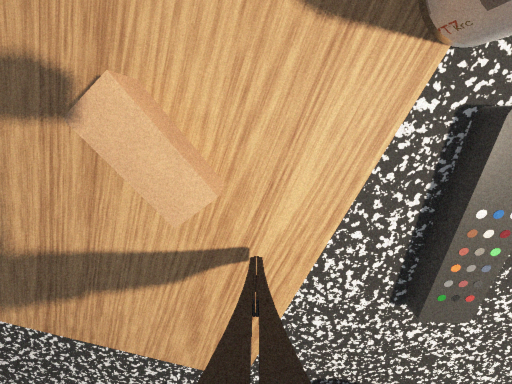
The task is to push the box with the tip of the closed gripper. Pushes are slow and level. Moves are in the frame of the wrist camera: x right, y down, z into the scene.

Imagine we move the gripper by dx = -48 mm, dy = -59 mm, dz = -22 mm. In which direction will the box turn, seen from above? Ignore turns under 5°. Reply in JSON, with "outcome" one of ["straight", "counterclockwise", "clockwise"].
{"outcome": "straight"}
